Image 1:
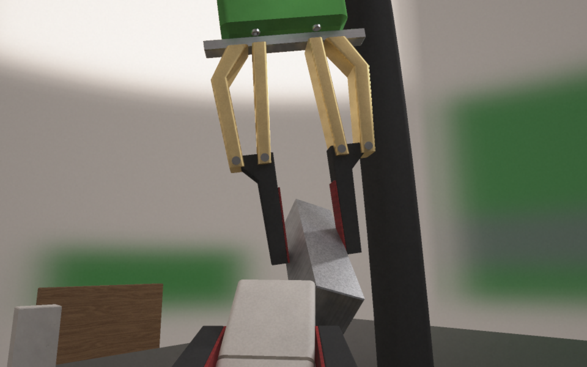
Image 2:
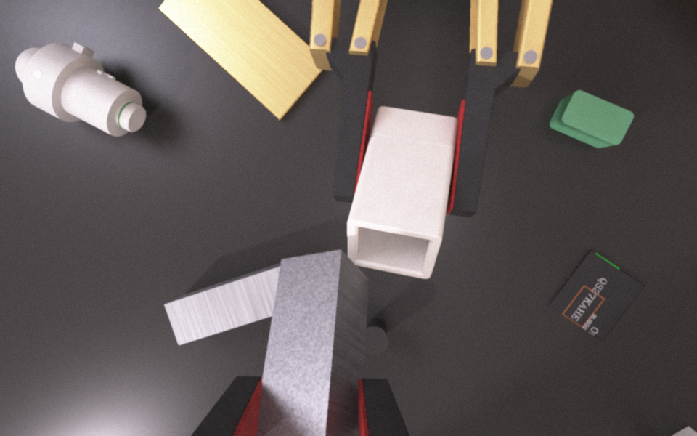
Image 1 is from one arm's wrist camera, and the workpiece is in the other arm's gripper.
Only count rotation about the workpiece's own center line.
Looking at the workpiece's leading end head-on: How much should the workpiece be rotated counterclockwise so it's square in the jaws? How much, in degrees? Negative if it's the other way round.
26.3
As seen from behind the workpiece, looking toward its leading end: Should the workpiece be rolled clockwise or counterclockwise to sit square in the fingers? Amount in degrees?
Clockwise, 26.3°
